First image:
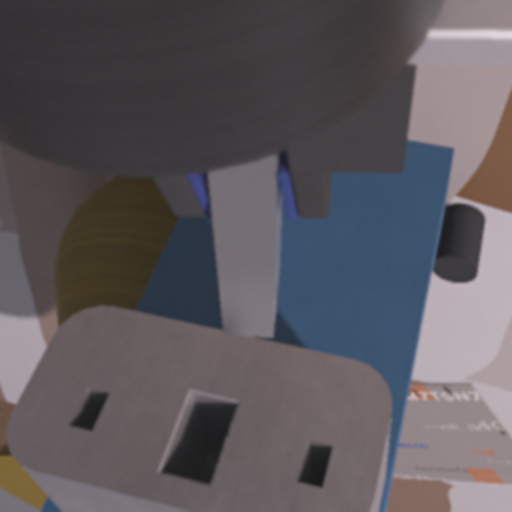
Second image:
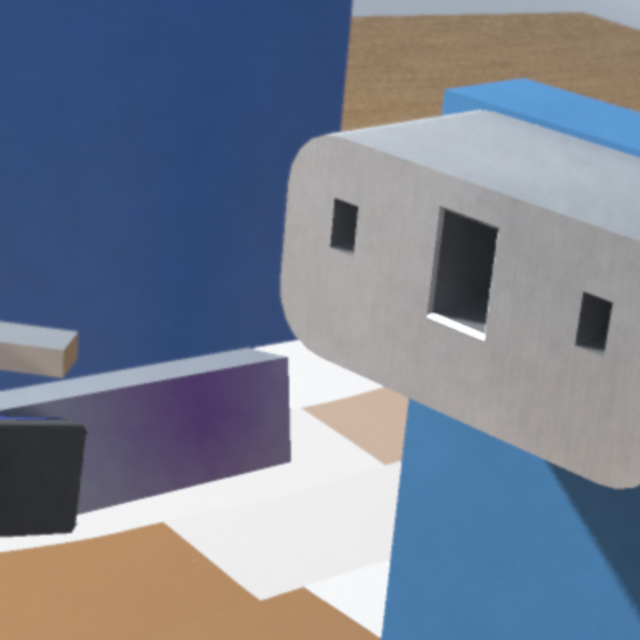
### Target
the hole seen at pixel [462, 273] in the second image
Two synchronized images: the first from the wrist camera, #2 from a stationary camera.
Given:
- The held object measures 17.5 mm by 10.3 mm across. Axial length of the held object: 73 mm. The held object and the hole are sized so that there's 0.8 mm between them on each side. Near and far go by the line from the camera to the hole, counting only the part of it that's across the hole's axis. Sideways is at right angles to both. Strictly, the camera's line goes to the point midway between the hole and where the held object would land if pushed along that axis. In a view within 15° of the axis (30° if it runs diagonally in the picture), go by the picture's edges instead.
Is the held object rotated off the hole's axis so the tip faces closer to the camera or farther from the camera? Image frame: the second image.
Closer
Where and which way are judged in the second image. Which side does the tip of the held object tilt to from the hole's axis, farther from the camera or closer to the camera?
Closer
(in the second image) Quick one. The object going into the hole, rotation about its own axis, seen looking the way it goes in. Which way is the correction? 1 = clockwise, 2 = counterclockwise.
1
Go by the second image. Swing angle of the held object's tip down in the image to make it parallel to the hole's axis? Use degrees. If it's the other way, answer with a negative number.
-5
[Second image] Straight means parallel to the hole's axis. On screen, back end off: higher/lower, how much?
Higher, 5°
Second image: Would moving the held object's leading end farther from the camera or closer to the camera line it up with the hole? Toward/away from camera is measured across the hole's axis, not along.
Closer
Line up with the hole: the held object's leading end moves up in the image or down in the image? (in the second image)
Up
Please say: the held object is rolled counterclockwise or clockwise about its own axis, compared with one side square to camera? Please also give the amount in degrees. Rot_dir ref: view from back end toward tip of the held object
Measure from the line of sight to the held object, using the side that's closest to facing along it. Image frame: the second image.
17 degrees clockwise
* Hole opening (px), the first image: (200, 435)
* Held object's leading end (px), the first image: (252, 298)
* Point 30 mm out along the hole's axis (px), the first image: (179, 380)
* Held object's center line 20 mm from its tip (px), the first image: (251, 252)
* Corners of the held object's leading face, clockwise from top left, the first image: (233, 260), (280, 263), (273, 337), (223, 335)
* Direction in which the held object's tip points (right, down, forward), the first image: [-0.09, 0.62, 0.78]
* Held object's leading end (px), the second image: (269, 404)
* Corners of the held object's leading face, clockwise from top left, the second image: (248, 347), (288, 356), (291, 462), (251, 451)
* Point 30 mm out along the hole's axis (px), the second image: (341, 307)
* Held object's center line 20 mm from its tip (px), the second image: (167, 426)
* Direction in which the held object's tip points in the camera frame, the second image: [0.67, -0.15, 0.72]
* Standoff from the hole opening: 34.1 mm
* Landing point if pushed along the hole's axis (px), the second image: (407, 358)
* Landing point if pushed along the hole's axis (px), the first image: (265, 368)
